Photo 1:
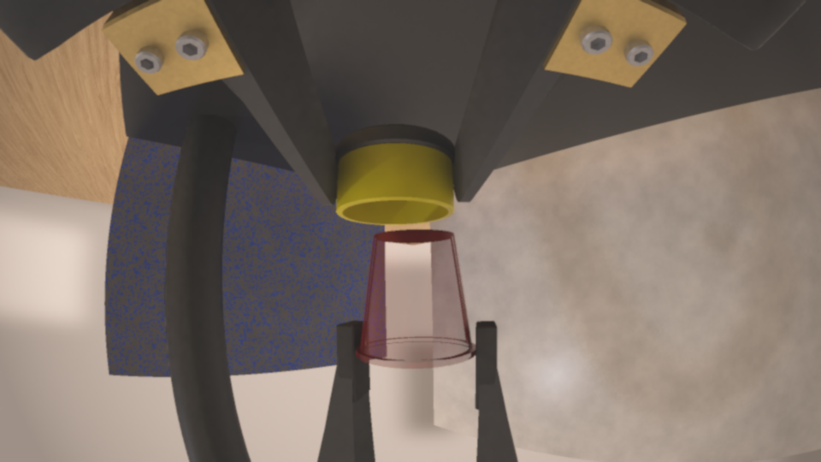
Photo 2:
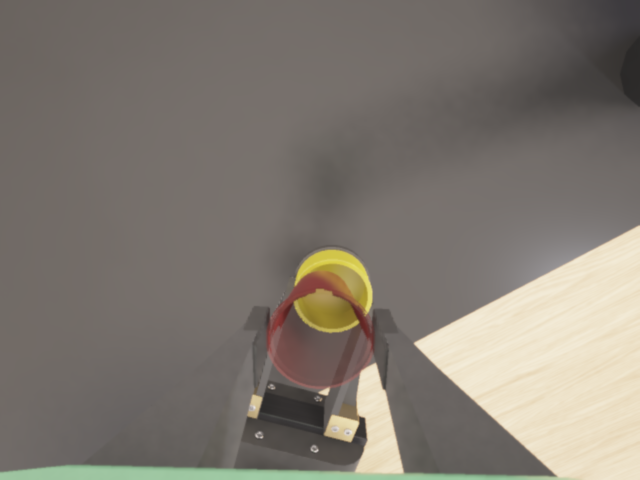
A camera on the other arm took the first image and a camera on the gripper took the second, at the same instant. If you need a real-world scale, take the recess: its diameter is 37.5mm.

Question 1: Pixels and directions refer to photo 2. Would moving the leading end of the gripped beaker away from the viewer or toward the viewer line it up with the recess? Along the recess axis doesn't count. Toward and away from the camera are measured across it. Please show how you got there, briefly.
Photo 2: leading end at (321, 297), recess at (332, 297)
Photo 1: leading end at (414, 235), recess at (395, 214)
Let g be the gap along the axis, d the offset away from photo 2's camera, and s the offset to the right in photo 2
s ≈ -5.8 mm
In photo 2 it looks -0.2 mm out along the axis: 0.41 g + 0.91 d + 0.04 s = -0.2
In photo 1 it looks 7.7 mm out along the axis: 0.98 g - 0.21 d + 0.07 s = 7.7
Solving: g = 7.6 mm, d = -3.4 mm
Final answer: Away
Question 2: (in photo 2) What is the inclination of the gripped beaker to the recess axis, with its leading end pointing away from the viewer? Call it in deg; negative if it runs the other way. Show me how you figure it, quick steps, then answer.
Leading end at (321, 297)
30 mm back along its center line: (320, 326)
If it were straight, that would be at (320, 327)
The difference has a component of 0.8 px toward the viewer
At about 2.16 px/mm, that's 0.8 / 2.16 = 0.4 mm
Its tail end leans asin(0.4 / 30) = 1° that way, so its leading end points away from the viewer
Final answer: 1
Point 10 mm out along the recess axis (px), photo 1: (395, 242)
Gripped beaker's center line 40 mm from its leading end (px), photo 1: (416, 348)
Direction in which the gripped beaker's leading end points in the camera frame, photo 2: [0.01, -0.24, 0.97]
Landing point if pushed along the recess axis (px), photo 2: (321, 291)
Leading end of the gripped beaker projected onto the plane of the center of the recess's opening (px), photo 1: (413, 215)
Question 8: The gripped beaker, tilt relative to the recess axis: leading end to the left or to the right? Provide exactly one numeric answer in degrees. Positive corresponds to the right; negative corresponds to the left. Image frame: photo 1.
0
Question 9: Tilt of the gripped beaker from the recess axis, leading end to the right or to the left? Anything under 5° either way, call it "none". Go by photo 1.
none
